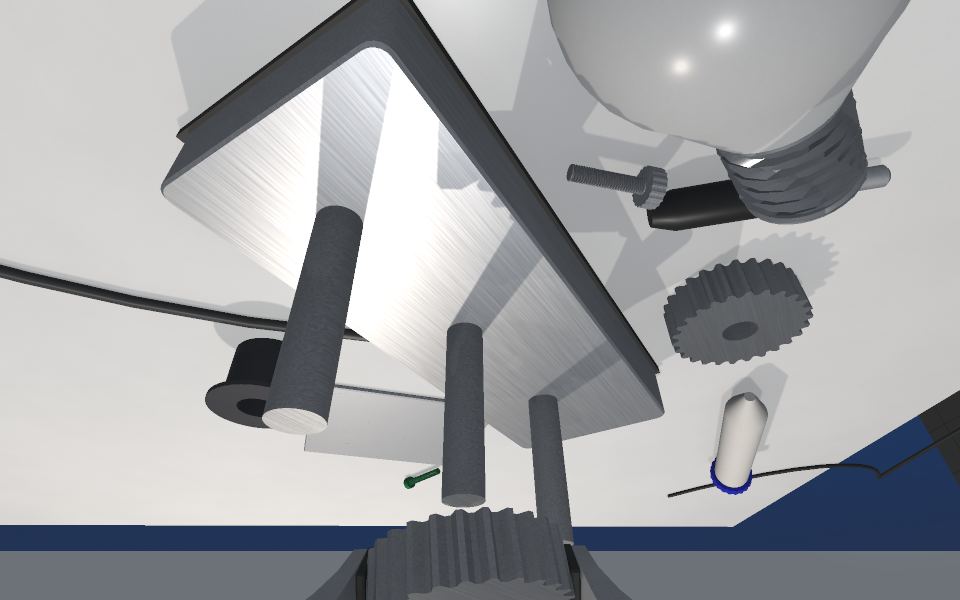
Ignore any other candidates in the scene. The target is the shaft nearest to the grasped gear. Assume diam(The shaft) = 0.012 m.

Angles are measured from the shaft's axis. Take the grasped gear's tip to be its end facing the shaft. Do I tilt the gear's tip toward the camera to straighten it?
Yes.
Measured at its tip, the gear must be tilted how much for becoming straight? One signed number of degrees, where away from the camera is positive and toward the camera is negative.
-8°
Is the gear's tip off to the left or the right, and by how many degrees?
The left, 6°
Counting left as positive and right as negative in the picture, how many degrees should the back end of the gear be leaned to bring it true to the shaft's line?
6°
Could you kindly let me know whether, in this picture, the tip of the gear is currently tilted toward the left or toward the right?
The tip is tilted toward the left.
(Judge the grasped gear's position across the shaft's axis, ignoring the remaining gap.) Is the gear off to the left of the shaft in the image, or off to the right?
It's off to the right.
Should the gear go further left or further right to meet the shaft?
left
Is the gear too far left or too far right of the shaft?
right
